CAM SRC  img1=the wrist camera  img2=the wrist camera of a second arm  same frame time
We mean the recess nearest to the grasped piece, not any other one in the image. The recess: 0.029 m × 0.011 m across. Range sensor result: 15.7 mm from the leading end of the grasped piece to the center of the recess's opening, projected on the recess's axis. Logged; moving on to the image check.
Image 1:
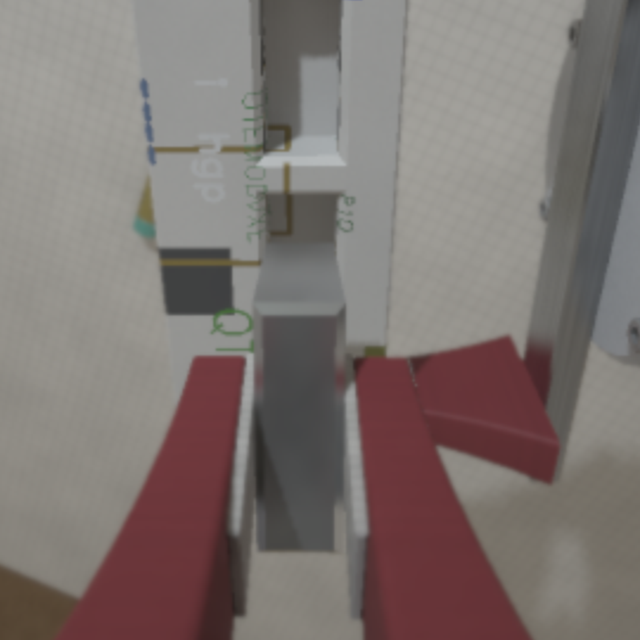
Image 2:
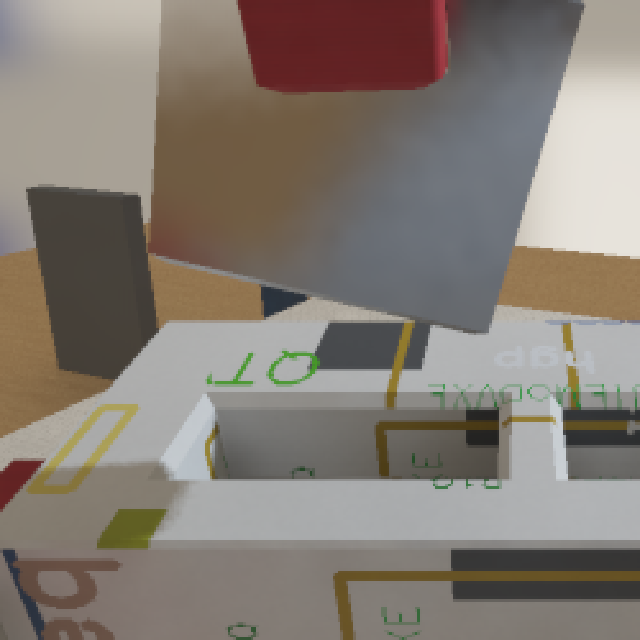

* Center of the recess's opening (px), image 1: (301, 281)
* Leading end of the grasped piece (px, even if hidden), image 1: (300, 337)
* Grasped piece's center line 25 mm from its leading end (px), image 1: (299, 423)
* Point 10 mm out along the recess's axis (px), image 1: (301, 317)
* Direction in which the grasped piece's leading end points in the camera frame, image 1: [0.02, -0.20, 0.98]
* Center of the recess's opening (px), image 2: (345, 432)
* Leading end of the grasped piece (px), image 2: (333, 280)
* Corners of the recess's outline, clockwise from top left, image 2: (212, 398), (499, 398), (497, 470), (166, 470)
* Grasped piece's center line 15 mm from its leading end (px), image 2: (364, 109)
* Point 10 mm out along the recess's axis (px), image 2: (333, 339)
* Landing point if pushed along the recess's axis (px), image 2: (351, 431)
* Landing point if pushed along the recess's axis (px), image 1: (301, 278)
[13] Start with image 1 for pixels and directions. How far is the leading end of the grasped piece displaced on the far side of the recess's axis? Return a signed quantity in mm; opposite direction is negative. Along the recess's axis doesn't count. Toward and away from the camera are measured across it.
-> -0.6
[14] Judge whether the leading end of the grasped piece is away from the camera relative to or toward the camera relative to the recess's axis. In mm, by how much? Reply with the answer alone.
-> Toward, 0.6 mm
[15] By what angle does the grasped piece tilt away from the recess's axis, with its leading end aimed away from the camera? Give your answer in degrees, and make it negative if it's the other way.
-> 15
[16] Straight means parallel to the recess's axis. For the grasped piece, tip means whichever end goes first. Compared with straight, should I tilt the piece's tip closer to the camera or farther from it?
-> Closer to the camera.
